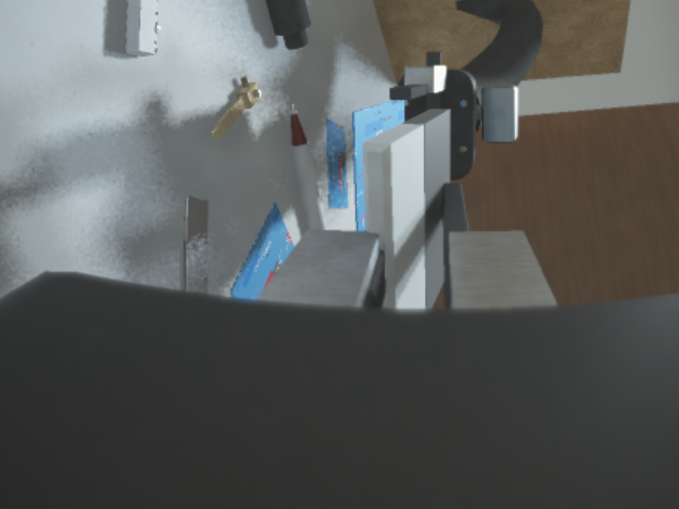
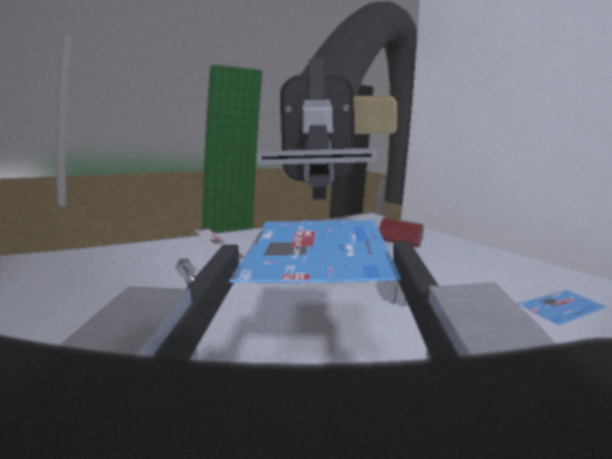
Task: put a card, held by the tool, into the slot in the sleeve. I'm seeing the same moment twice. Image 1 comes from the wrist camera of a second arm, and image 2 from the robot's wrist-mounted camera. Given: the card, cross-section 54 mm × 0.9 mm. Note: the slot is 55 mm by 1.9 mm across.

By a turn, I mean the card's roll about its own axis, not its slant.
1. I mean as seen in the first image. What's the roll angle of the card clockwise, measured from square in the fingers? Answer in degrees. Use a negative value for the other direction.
0
